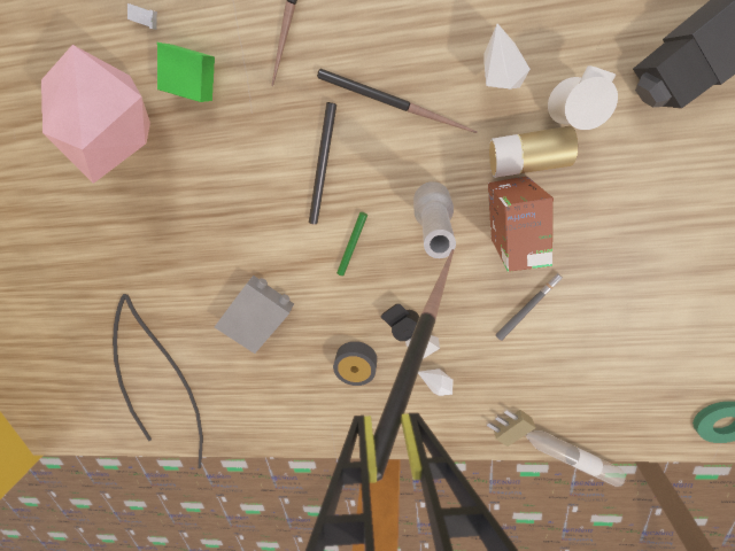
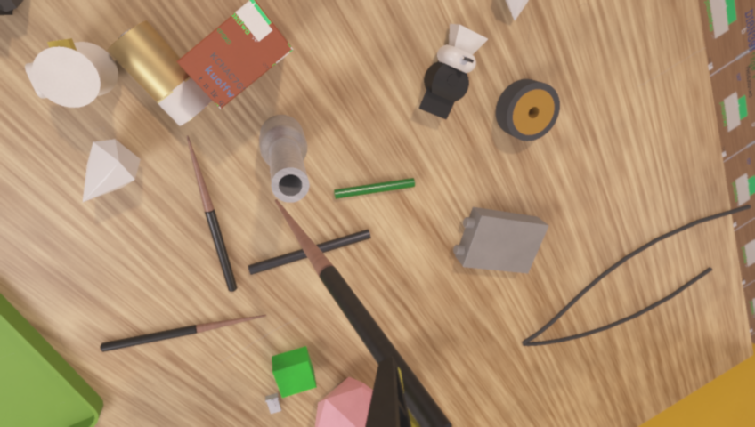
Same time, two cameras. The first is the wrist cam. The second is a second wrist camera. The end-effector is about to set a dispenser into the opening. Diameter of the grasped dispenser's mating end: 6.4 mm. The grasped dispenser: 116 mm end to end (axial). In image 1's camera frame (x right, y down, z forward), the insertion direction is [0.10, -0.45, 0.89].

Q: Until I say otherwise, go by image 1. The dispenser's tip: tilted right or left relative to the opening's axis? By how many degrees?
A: right, 18 degrees

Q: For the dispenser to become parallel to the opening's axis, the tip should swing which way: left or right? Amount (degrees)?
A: left, 18 degrees

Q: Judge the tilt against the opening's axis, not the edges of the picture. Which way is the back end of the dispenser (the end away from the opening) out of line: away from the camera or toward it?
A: Away from the camera

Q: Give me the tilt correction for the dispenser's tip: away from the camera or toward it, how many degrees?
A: Away from the camera, 7°

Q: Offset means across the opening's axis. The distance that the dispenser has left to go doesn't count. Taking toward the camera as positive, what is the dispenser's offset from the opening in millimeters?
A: 4 mm

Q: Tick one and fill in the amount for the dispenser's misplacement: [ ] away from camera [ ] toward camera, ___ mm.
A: Toward camera, 4 mm
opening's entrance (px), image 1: [439, 244]
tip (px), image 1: [452, 249]
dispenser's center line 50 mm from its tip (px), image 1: [428, 317]
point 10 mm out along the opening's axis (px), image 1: [441, 251]
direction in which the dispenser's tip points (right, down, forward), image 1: [0.37, -0.59, 0.72]
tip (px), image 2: [276, 200]
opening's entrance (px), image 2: [290, 185]
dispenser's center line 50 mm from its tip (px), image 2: [326, 271]
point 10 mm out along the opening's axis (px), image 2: [291, 193]
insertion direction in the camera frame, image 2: [-0.24, -0.42, 0.88]
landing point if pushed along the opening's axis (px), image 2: [274, 183]
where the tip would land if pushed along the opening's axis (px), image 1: [449, 234]

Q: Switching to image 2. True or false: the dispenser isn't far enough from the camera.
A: True

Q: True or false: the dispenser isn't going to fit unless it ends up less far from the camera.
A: False
